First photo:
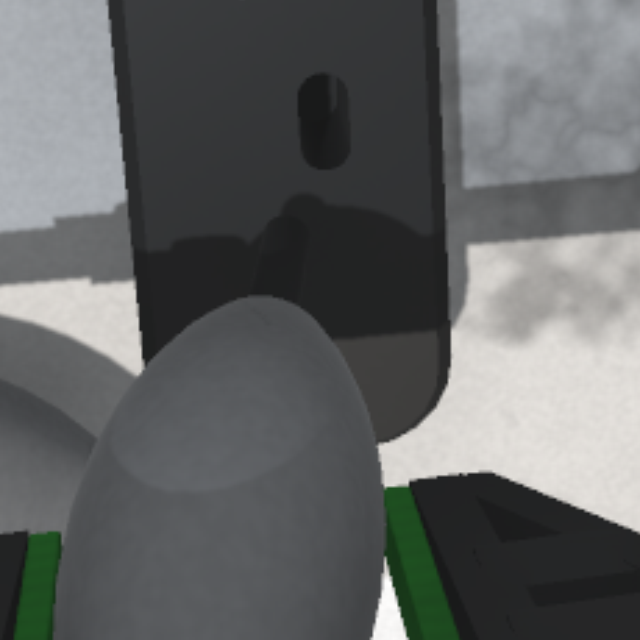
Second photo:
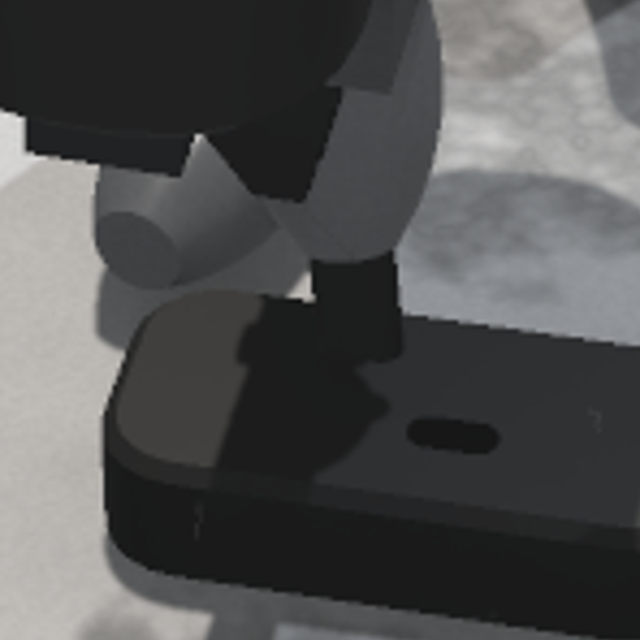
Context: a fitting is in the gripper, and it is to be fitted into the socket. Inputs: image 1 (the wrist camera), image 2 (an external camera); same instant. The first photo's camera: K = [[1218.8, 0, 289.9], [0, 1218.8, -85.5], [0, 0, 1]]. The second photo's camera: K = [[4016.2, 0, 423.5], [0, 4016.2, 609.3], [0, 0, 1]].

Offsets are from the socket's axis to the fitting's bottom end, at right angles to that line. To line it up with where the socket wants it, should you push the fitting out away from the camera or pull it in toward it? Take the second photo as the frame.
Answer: Pull in

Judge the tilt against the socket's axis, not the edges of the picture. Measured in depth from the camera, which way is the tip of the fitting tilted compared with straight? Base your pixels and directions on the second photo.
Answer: Toward the camera

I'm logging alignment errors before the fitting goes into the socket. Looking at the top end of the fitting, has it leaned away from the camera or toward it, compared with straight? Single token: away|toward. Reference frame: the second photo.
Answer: away

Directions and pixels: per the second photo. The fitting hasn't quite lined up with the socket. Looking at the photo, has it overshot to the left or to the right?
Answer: It has overshot to the left.

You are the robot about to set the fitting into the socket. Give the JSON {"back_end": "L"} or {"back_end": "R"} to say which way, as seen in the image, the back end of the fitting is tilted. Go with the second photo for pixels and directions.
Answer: {"back_end": "L"}

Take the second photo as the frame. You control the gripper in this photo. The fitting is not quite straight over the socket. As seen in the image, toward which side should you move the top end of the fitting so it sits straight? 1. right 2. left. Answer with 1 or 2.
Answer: 1

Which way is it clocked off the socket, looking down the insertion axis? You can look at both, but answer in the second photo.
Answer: Clockwise
